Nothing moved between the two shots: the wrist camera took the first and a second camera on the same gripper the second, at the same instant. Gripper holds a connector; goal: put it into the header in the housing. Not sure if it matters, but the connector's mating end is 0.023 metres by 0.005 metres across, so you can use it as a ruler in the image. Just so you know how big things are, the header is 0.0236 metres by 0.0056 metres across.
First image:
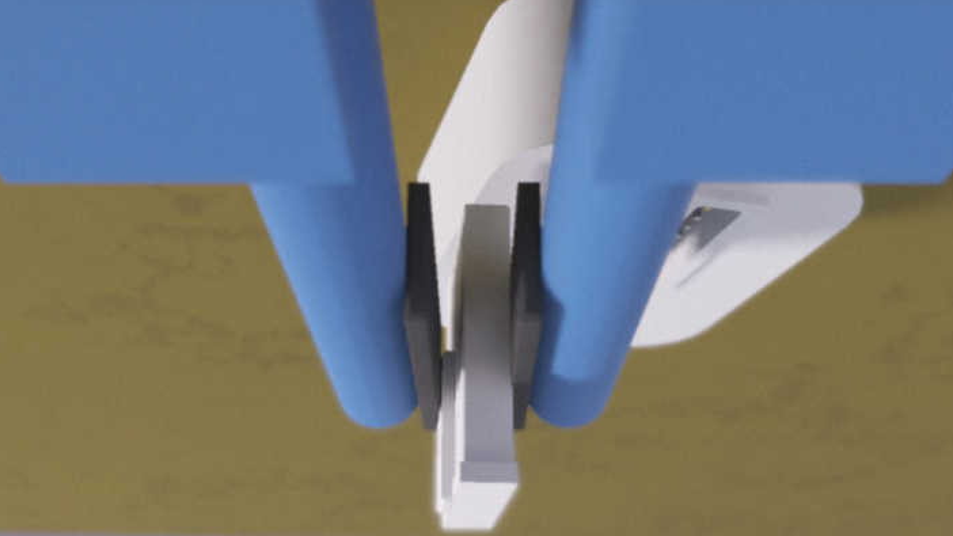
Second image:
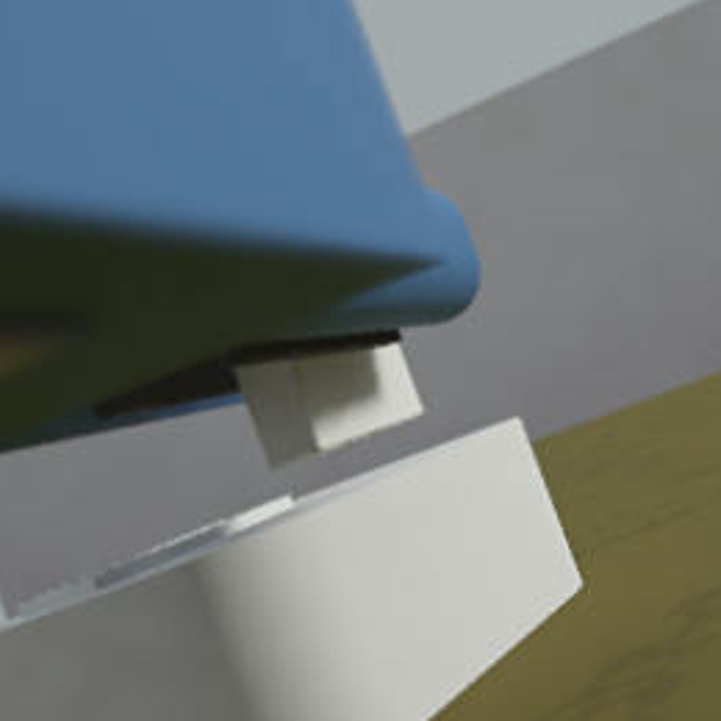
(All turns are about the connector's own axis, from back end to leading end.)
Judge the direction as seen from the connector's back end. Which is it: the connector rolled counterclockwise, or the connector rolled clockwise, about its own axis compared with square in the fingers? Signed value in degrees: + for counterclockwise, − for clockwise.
-5
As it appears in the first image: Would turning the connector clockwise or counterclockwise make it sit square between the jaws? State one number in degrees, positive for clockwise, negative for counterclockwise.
-5
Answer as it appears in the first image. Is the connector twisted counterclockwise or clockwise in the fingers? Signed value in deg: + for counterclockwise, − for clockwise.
-5
